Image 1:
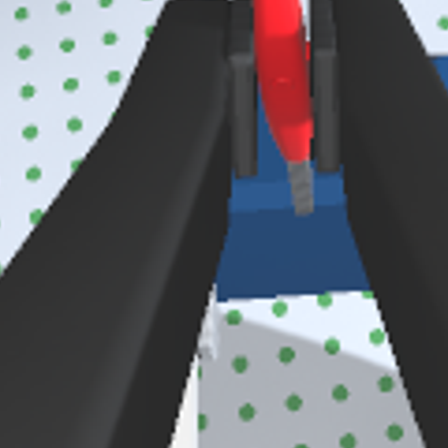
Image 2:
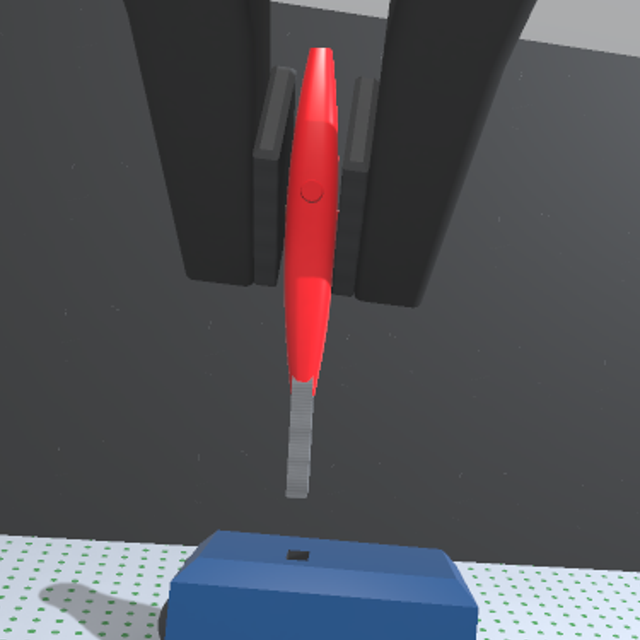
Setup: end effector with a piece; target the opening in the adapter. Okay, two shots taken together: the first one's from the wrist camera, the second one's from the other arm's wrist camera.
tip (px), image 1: (303, 196)
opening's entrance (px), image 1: (304, 141)
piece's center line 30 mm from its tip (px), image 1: (274, 6)
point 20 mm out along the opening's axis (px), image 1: (296, 27)
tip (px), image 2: (297, 495)
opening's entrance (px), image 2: (297, 555)
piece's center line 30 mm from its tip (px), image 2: (317, 133)
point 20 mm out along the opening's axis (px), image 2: (317, 342)
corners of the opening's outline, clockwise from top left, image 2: (288, 549), (309, 551), (307, 561), (285, 559)
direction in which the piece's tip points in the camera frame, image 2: [-0.05, 1.00, 0.01]
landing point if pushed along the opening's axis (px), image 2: (289, 580)
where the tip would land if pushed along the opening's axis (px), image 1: (306, 232)
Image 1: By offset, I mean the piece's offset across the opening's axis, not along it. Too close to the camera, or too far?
Too close.
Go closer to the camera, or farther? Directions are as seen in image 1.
Farther.
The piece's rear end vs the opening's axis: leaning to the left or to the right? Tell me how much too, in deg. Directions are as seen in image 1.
left, 2°
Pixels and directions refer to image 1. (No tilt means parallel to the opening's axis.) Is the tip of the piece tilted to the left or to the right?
The tip is tilted to the right.
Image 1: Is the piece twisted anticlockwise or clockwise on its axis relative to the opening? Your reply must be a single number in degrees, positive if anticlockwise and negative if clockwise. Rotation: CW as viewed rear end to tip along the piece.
0
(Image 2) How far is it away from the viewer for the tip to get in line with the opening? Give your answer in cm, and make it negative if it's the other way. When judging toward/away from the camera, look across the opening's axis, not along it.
+1.02
